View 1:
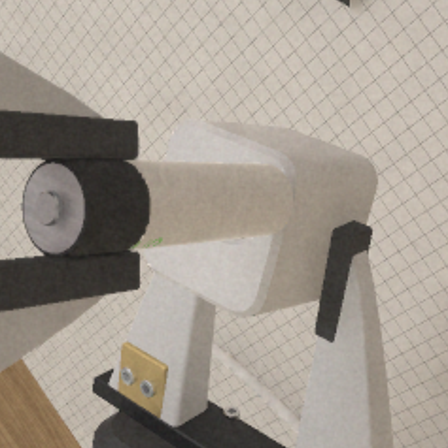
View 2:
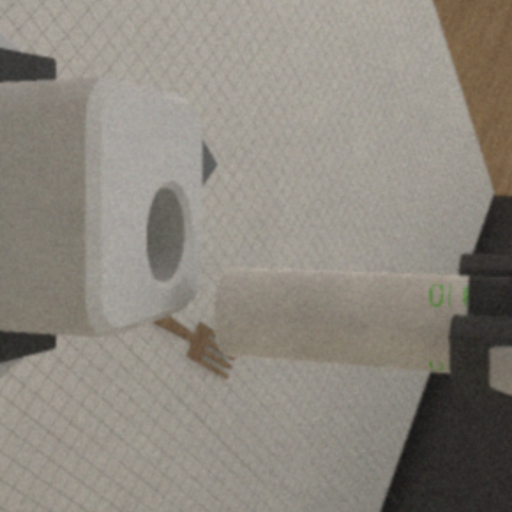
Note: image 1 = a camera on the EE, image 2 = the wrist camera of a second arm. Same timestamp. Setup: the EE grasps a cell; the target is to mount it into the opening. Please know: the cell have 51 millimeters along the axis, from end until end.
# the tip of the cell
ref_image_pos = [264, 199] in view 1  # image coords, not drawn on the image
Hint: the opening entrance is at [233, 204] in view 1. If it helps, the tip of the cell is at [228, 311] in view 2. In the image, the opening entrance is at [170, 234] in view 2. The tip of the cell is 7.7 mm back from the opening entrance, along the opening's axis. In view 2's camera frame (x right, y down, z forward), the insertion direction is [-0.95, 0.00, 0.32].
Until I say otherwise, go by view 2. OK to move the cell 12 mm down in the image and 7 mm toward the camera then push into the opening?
Not yet. That move goes the wrong way. Move the cell 12 mm up in the image and 7 mm toward the camera. Then slide it straight in.
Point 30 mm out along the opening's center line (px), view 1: [127, 209]
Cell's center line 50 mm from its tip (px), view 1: [52, 208]
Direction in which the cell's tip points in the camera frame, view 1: [0.50, 0.00, 0.87]
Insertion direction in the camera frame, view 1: [0.50, 0.00, 0.87]
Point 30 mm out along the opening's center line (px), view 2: [356, 239]
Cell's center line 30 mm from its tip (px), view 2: [414, 321]
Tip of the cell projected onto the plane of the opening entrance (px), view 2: [185, 308]
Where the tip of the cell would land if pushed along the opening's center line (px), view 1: [286, 198]
